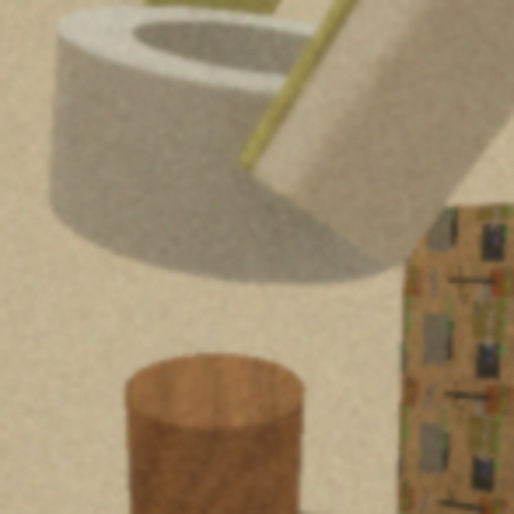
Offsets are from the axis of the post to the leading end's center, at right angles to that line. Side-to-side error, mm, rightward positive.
1.5 mm
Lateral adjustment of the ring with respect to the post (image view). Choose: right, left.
Left
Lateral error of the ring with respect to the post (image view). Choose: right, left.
Right
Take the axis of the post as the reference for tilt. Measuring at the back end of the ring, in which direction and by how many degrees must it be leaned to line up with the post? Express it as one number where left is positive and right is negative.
+8°
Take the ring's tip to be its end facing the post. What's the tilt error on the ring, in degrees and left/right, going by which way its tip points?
8° left
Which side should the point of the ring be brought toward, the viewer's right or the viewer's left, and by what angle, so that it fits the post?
The viewer's right, 8°
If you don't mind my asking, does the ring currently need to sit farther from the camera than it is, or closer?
farther
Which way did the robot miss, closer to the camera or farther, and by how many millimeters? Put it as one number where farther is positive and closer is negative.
-3.5 mm
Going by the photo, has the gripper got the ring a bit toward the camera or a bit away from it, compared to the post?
A bit toward the camera, 3.5 mm.
